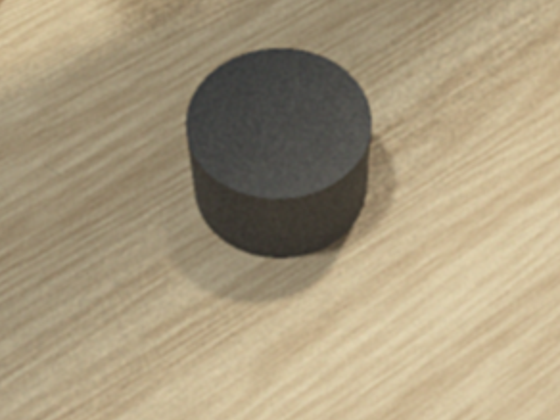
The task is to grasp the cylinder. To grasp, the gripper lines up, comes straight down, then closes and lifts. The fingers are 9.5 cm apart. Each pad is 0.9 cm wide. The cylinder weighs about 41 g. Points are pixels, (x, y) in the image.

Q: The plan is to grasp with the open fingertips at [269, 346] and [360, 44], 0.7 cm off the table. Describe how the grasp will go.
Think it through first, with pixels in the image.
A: Way in: clear.
The fingers overlap it by 2.2 cm from their tips.
Width at the pads: 4.4 cm
Once gripped, the pads press on it about 10° from head-on.
Weight: about 41 g
Center of mass: [279, 152], 1.1 cm horizontally from the middle of where it's gripped
The pads can hold that.
Answer: It's held firmly, and lifts cleanly.
